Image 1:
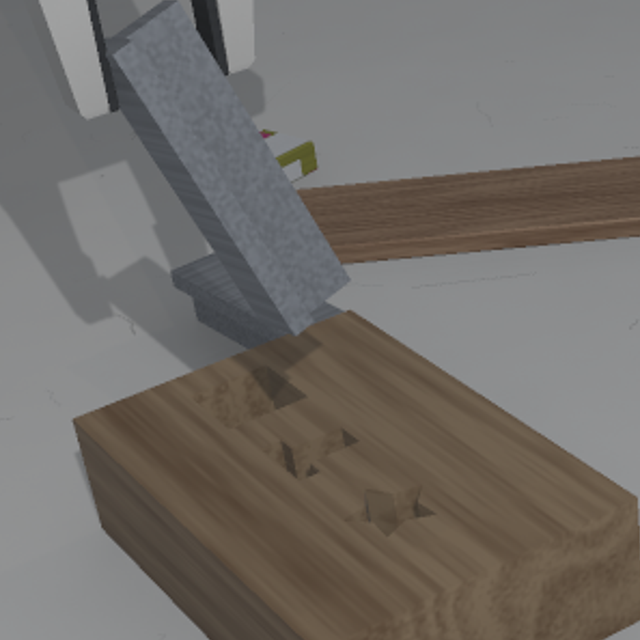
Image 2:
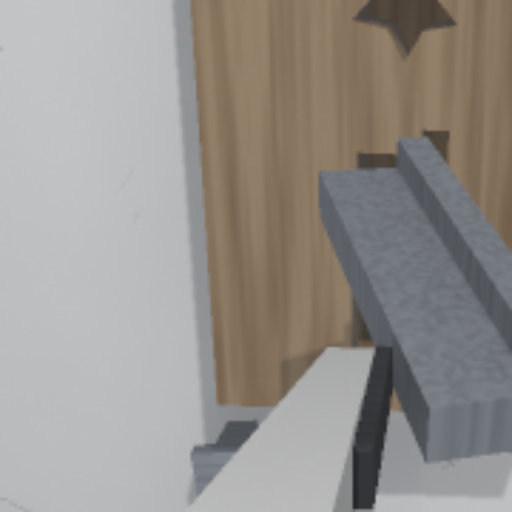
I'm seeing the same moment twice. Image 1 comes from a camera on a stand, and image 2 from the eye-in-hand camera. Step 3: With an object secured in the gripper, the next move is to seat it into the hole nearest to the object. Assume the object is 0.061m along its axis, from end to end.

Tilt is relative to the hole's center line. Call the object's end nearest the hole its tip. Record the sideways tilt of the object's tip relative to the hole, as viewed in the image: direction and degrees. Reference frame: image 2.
Left, 17°

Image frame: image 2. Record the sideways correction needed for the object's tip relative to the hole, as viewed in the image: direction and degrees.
Right, 17°

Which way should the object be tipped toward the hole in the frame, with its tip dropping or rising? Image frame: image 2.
dropping

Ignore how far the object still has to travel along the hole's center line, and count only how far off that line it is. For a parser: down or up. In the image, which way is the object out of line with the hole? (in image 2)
up

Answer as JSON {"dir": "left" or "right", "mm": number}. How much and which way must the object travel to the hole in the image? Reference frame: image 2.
{"dir": "right", "mm": 2.6}

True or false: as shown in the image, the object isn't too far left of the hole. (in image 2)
False

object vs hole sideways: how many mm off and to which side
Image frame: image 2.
2.6 mm, left
